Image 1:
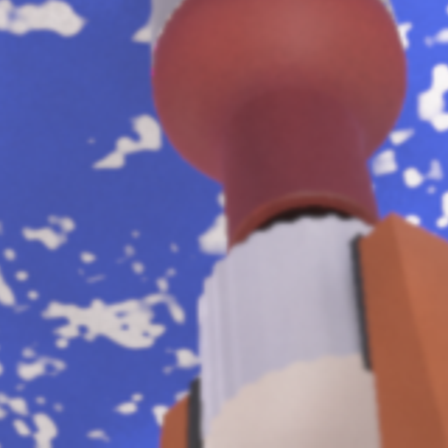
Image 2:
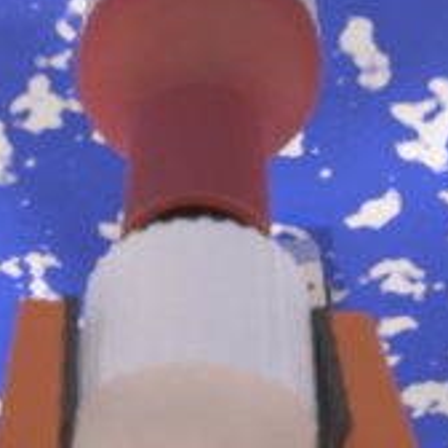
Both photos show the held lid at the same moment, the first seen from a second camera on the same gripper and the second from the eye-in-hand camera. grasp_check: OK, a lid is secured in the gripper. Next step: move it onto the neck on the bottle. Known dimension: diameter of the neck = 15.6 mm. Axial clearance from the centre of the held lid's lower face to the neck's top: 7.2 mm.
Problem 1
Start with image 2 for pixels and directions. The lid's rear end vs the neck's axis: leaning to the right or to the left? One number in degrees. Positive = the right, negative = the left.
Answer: 0
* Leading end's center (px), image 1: (313, 305)
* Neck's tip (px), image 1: (307, 255)
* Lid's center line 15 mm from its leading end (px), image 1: (331, 420)
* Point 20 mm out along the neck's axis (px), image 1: (329, 400)
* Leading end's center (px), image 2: (196, 299)
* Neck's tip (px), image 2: (195, 250)
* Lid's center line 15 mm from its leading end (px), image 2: (193, 417)
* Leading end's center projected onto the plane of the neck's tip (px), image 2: (198, 250)
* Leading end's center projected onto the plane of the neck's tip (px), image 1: (306, 257)
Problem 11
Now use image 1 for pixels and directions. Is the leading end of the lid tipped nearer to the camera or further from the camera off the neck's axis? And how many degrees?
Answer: 0°
